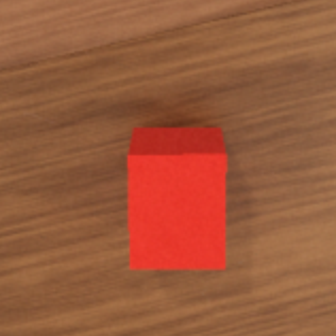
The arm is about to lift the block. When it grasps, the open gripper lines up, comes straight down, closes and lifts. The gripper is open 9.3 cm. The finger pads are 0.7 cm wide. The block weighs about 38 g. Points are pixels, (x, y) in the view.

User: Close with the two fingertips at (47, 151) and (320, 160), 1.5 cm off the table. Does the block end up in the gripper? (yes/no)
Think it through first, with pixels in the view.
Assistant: Way in: clear.
The fingers overlap it by 2.0 cm from their tips.
Width at the pads: 3.0 cm
Once gripped, the pads press on it head-on.
Weight: about 38 g
Center of mass: (177, 195), 1.4 cm horizontally from the middle of where it's gripped
The pads can hold that.
Answer: yes
